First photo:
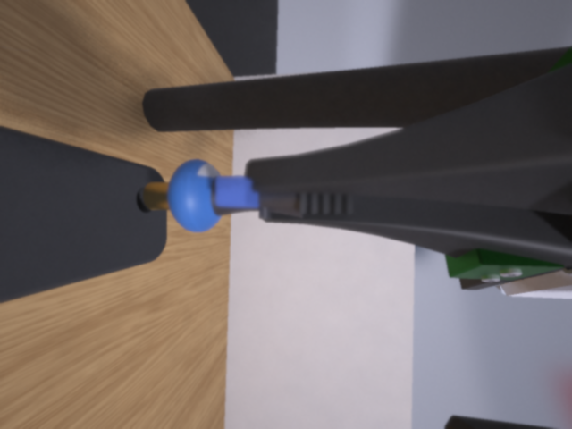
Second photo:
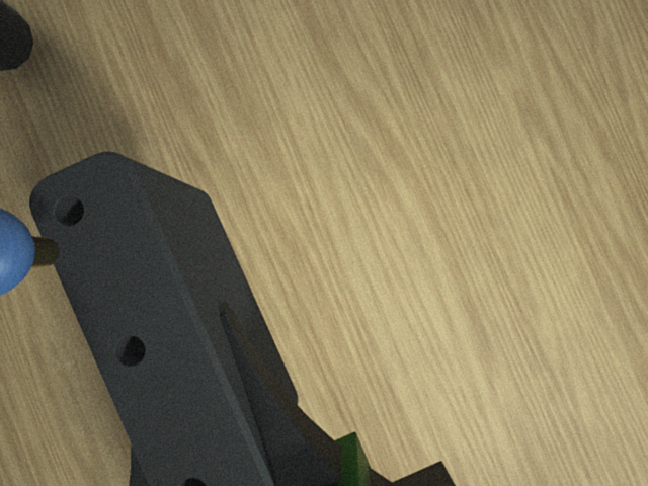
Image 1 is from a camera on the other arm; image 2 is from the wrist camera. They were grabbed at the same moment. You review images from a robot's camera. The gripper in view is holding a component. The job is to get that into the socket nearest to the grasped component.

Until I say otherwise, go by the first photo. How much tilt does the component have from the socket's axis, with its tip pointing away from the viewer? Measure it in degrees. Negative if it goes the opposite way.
-1

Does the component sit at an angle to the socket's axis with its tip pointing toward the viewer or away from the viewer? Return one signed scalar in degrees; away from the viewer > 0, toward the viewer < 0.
-1

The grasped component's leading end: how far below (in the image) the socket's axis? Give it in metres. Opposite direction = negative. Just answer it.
-0.001

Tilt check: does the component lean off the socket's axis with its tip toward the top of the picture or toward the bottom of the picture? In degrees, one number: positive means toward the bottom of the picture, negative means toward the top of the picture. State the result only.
-1

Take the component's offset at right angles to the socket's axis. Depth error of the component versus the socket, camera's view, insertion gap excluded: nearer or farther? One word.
nearer

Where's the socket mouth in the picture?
(146,199)

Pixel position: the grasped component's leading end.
(152,196)

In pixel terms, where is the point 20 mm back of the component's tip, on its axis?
(229,196)

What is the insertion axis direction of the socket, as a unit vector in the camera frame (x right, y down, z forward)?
[-0.99, 0.00, 0.15]

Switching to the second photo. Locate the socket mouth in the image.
(68,210)

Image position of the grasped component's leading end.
(44,252)

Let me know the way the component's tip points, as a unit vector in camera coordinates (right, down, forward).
[0.01, 0.03, 1.00]

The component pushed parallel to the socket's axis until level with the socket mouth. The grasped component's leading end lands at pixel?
(85,251)

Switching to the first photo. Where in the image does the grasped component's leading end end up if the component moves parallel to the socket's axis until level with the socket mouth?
(114,196)

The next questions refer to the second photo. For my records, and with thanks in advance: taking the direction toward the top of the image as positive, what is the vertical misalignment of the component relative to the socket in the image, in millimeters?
-10 mm

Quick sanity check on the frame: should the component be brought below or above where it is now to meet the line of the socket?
Above
